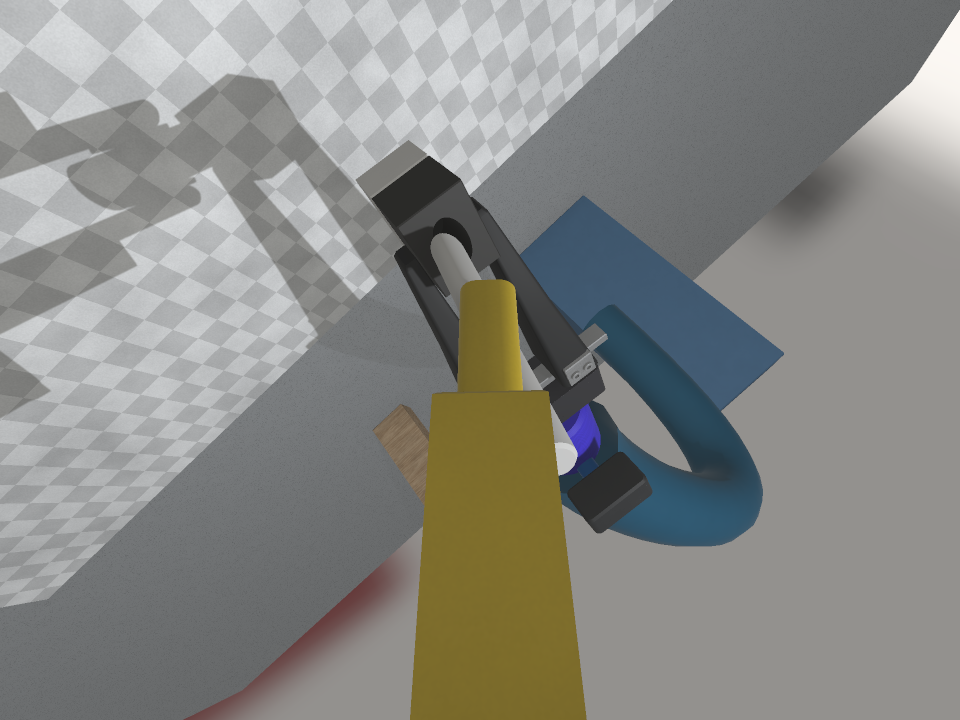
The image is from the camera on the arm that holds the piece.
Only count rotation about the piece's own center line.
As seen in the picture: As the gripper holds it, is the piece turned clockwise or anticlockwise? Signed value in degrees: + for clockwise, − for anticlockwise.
-22.0

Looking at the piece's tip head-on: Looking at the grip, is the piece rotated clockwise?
yes

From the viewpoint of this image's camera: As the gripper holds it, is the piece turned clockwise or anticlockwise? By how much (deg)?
22.0° anticlockwise

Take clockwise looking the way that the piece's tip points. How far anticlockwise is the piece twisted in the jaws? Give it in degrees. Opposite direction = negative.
22.0
